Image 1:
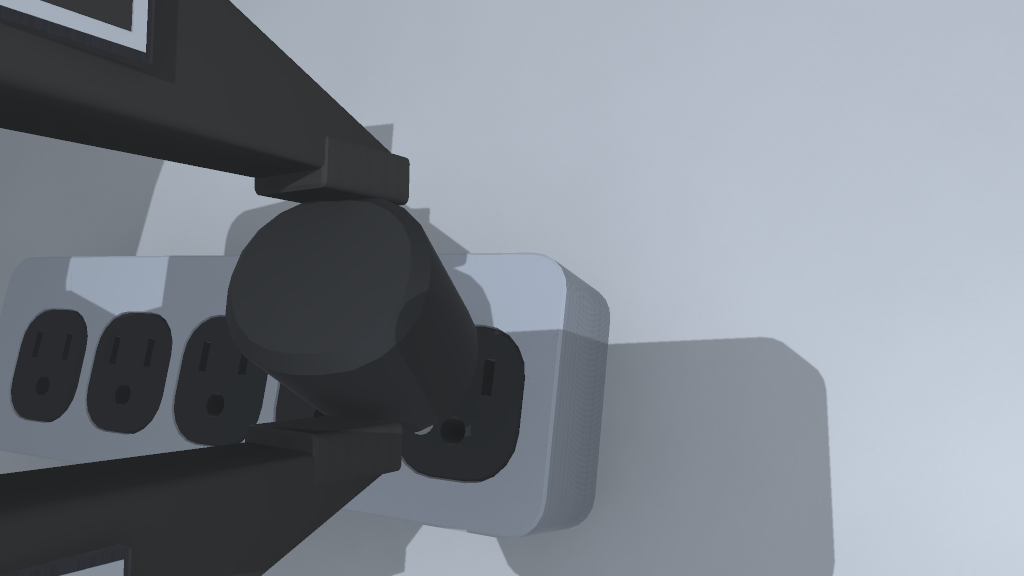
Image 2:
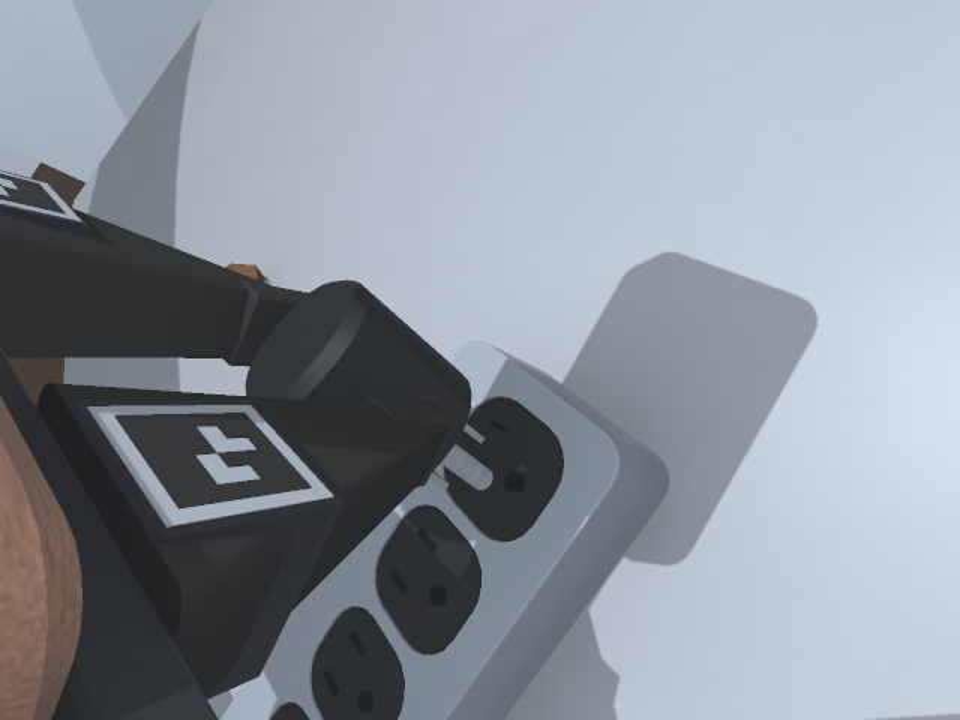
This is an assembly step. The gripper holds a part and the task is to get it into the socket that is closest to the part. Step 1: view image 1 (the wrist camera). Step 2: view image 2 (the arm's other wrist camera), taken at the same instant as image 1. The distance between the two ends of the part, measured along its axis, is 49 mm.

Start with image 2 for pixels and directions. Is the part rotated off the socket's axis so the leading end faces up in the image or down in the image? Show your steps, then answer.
Leading end at [470, 468]
30 mm back along its center line: [374, 397]
If it were straight, that would be at [369, 445]
The difference has a component of 48.6 px up in the image
At about 5.51 px/mm, that's 48.6 / 5.51 = 8.8 mm
Its back end leans asin(8.8 / 30) = 17° that way, so its leading end points down in the image
Answer: down

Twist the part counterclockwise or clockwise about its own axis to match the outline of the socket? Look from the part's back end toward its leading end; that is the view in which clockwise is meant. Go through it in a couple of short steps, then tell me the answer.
Across its leading end, its midline runs from [450, 495] to [490, 442]
Matched to the socket, that would run from [448, 493] to [492, 444]
So it's rolled about 7° counterclockwise
Answer: clockwise

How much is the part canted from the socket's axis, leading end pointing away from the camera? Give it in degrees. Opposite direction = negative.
-7

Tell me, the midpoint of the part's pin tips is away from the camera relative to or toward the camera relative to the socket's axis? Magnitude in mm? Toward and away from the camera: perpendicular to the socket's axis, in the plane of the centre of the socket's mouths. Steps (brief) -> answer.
Image 2: leading end at [470, 468], socket at [498, 466]
Image 1: leading end at [426, 392], socket at [456, 400]
Let g be the gap along the axis, d the offset away from image 2's camera, and s the offset downward in image 2
s ≈ 2.0 mm
In image 2 it looks 5.8 mm out along the axis: 0.59 g + 0.81 d - 0.01 s = 5.8
In image 1 it looks -0.4 mm across the axis (down is positive): -0.86 d + 0.51 s = -0.4
Solving: g = 7.6 mm, d = 1.7 mm
Answer: away, 1.7 mm
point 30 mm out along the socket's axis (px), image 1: [366, 383]
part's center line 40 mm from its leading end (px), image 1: [346, 302]
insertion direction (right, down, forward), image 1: [0.41, 0.22, 0.89]
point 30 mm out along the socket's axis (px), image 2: [407, 443]
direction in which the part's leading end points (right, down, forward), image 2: [0.59, 0.55, 0.59]
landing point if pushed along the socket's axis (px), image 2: [490, 473]
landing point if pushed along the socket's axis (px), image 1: [446, 396]
